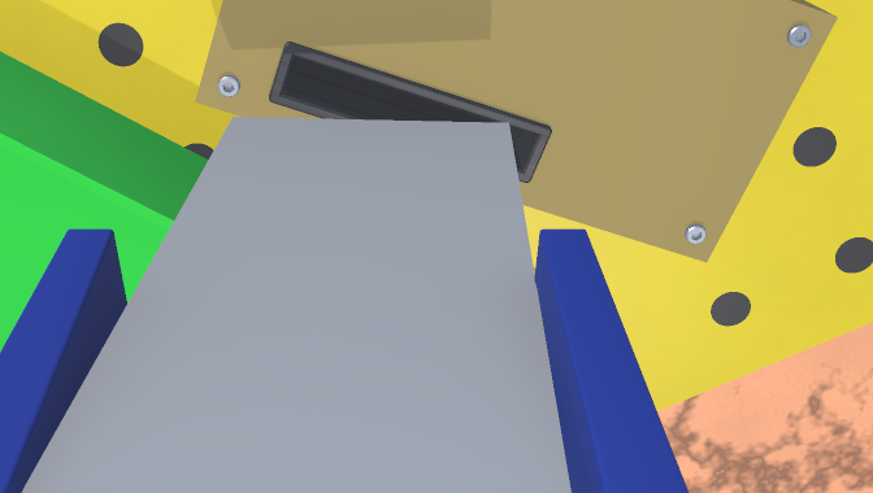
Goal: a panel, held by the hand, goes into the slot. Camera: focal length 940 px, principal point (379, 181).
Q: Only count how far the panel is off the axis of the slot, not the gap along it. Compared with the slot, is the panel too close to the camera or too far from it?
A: Too close
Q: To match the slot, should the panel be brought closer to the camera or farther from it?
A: Farther
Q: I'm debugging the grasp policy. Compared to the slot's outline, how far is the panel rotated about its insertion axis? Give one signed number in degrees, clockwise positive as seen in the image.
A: -18.7°
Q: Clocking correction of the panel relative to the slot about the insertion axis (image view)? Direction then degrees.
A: CW 18.7 deg
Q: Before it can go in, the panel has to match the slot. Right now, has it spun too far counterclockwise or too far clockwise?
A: counterclockwise
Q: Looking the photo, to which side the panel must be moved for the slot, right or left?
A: Right
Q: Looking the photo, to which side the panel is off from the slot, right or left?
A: Left
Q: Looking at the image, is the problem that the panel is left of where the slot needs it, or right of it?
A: It's left of it.
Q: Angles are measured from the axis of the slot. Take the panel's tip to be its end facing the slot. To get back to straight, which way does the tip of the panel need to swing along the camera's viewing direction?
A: Away from the camera
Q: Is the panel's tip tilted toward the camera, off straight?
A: Yes.
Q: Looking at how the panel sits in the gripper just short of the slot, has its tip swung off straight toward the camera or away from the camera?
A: Its tip has swung 2.1° toward the camera.
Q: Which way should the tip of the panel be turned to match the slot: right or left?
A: Left
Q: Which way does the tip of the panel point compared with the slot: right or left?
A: Right
